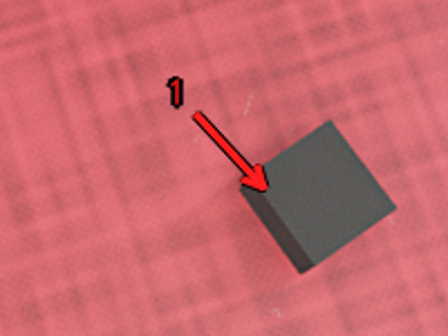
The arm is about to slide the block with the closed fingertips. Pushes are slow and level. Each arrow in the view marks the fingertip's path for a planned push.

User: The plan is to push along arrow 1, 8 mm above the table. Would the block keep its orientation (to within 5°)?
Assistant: No.
